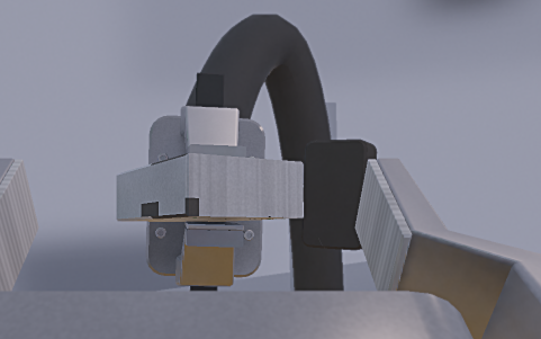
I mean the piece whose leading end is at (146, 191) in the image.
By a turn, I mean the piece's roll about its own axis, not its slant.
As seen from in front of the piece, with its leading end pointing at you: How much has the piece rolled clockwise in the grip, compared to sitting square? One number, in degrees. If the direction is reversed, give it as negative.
-4
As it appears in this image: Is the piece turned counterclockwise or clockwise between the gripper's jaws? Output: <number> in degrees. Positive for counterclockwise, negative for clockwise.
4
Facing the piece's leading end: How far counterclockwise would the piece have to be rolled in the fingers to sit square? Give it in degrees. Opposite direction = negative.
-4
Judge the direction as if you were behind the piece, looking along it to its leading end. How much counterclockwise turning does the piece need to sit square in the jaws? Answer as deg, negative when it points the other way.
4
